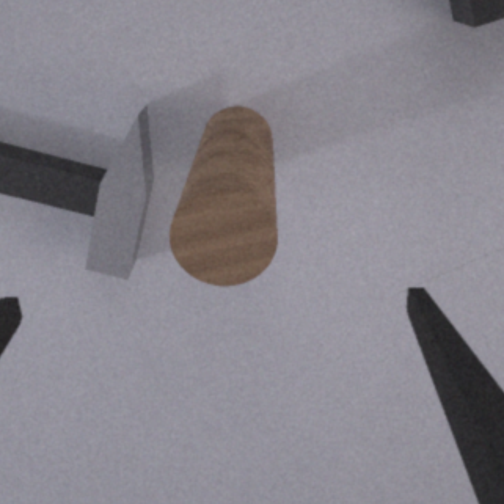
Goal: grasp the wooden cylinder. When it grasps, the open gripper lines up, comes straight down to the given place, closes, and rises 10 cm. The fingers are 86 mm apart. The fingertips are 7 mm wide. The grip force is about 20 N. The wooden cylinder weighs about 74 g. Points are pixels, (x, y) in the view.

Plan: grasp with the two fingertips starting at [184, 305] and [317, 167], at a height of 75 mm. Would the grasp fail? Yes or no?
Yes
